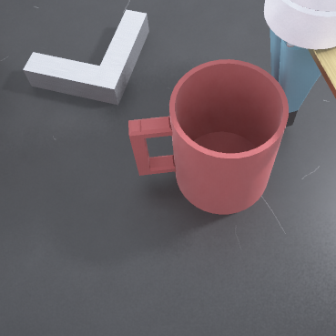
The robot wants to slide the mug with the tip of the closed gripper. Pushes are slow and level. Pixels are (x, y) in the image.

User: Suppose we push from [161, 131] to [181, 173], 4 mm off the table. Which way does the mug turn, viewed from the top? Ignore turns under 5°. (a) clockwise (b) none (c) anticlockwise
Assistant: c

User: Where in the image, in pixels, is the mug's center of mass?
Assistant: [216, 147]

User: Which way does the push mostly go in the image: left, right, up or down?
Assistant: down
